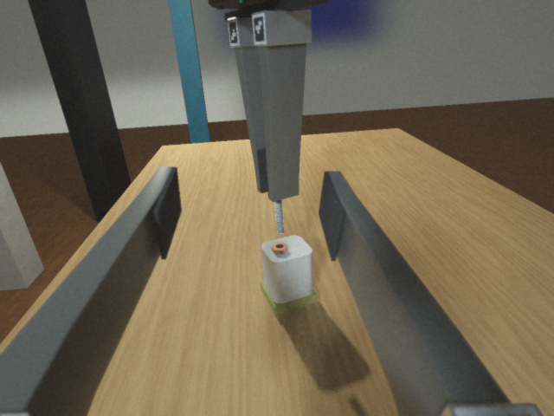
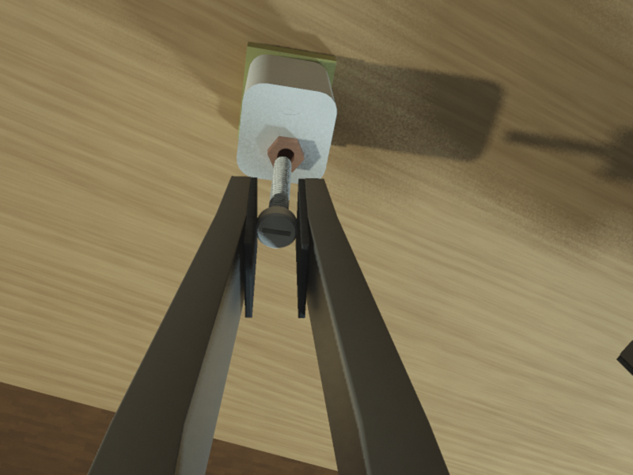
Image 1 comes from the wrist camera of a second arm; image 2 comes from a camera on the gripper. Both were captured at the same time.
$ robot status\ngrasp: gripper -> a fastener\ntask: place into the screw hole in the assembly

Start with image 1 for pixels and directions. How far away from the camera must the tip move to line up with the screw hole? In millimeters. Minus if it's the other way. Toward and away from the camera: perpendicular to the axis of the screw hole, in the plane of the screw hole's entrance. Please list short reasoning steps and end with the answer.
Image 1: tip at [280, 232], screw hole at [279, 246]
Image 2: tip at [282, 164], screw hole at [285, 156]
Let g be the gap along the axis, d the offset away from image 1's camera, and s the offset to the right in image 1
s ≈ 1.4 mm
In image 1 it looks 10.7 mm out along the axis: 0.85 g + 0.52 d = 10.7
In image 2 it looks -1.0 mm across the axis (right is positive): -0.88 d + 0.48 s = -1.0
Solving: g = 11.4 mm, d = 1.9 mm
Answer: -1.9
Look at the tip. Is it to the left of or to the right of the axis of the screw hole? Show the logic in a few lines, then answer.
Tip at [280, 232], screw hole at [279, 246]
Gap along the axis ≈ 11.3 mm
Pushed straight in, it lands at [281, 244]
Its miss has a component of 1.7 px to the right
Scale that way ≈ 1.25 px/mm
Offset = 1.7 / 1.25 = 1.4 mm
Answer: right
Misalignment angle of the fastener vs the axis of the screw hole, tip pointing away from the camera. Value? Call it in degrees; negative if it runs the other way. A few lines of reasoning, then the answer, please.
Tip at [280, 232]
20 mm back along its center line: [278, 209]
If it were straight, that would be at [279, 209]
The difference has a component of 0.4 px further from the camera
At about 0.57 px/mm, that's 0.4 / 0.57 = 0.7 mm
Its tail end leans asin(0.7 / 20) = 2° that way, so its tip points nearer to the camera
Answer: -2
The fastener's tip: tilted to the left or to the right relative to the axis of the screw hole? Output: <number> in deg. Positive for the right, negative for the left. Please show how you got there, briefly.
Tip at [280, 232]
20 mm back along its center line: [278, 209]
If it were straight, that would be at [279, 209]
The difference has a component of 0.5 px to the left
At about 1.31 px/mm, that's 0.5 / 1.31 = 0.4 mm
Its tail end leans asin(0.4 / 20) = 1° that way, so its tip points to the right
Answer: +1
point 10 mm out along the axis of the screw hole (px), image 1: [279, 235]
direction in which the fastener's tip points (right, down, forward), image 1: [0.08, 0.91, 0.40]
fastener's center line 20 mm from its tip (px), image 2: [280, 191]
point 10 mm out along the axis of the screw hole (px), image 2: [286, 168]
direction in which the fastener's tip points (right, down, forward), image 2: [-0.01, -0.54, 0.84]
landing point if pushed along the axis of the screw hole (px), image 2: [282, 151]
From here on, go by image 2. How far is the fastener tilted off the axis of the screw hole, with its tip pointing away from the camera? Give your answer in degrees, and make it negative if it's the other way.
0
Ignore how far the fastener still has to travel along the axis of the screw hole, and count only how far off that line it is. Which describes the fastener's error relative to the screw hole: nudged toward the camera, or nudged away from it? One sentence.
It's nudged toward the camera.
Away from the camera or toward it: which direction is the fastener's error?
Toward the camera.
